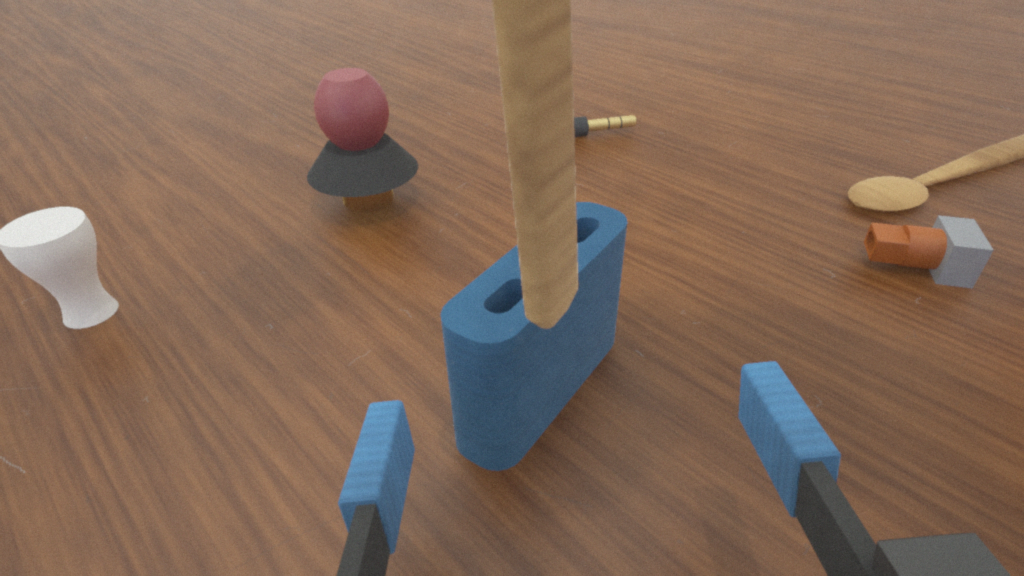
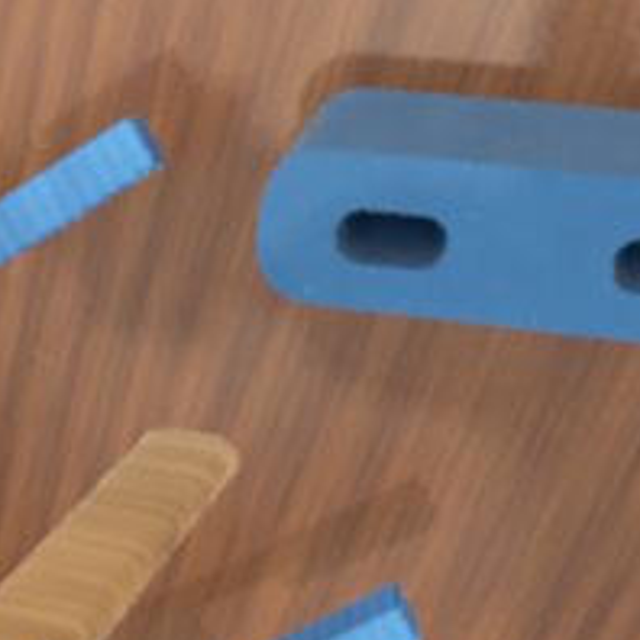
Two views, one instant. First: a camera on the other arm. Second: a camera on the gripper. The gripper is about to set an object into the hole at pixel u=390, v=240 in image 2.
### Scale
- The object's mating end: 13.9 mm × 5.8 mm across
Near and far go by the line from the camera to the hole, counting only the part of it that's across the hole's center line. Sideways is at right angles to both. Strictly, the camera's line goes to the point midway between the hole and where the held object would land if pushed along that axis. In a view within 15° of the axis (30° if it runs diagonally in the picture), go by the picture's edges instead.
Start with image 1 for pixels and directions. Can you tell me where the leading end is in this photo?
(553, 314)
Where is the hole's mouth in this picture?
(508, 295)
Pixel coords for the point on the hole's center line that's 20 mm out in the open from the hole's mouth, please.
(506, 228)
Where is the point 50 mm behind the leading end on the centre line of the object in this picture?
(536, 53)
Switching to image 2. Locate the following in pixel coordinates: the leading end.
(197, 444)
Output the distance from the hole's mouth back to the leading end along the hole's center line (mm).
20 mm
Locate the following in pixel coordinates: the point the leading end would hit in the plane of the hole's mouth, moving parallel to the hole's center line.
(223, 397)
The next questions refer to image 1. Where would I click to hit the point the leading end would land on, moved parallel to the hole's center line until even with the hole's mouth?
(551, 387)
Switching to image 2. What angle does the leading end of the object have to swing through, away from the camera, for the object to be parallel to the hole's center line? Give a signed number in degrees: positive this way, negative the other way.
0
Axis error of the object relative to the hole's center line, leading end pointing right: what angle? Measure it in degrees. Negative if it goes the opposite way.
5
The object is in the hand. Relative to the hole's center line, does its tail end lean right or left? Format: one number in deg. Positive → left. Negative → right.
5
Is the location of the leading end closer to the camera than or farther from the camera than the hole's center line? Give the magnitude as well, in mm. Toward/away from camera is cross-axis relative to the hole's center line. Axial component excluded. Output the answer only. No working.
Farther, 31 mm
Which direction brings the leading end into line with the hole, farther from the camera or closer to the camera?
Closer
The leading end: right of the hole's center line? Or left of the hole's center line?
Left
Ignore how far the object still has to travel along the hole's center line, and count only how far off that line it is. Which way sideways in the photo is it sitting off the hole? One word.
left
